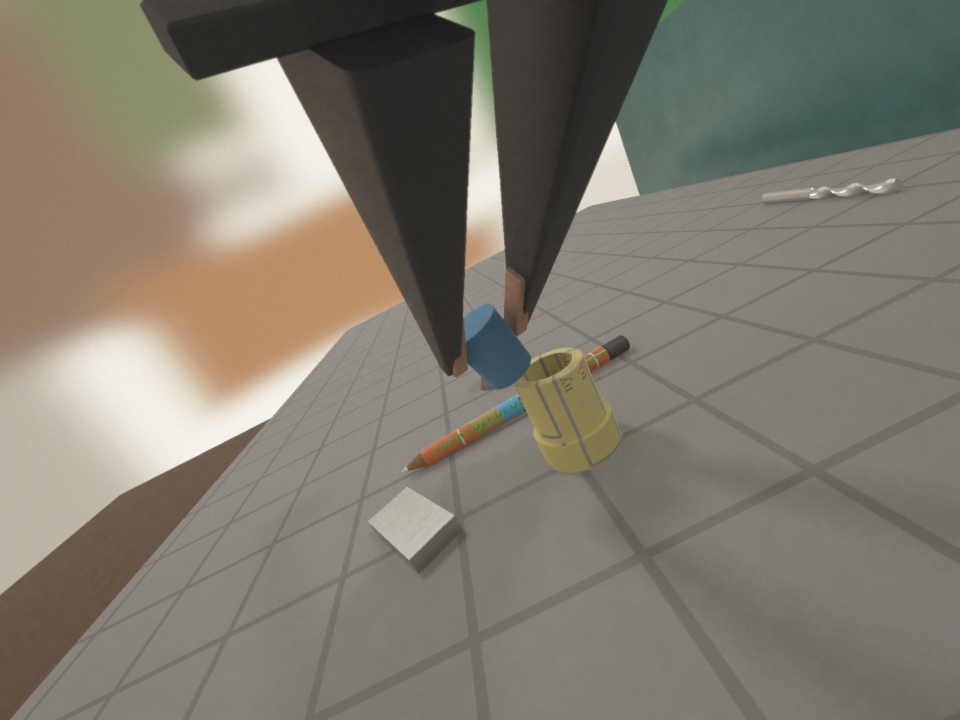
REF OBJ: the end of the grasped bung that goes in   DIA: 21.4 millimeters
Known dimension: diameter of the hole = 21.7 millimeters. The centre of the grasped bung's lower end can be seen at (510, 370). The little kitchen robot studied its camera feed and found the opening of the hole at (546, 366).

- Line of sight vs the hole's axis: 68 deg
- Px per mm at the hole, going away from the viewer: 1.0
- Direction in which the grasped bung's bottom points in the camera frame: [0.63, 0.66, 0.41]
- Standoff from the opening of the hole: 5 mm
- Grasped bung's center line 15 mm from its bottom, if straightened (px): (495, 338)
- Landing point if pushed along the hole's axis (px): (515, 380)

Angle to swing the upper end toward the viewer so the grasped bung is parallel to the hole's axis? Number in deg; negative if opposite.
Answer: -9

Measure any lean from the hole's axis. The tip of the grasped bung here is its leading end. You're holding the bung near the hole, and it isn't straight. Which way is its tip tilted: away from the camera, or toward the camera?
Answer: away

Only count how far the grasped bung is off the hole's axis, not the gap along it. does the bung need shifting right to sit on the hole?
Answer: yes

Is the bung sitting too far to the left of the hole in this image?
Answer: Yes

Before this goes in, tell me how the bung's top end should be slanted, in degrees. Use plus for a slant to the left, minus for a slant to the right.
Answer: -14°

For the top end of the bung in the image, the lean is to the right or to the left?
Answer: left
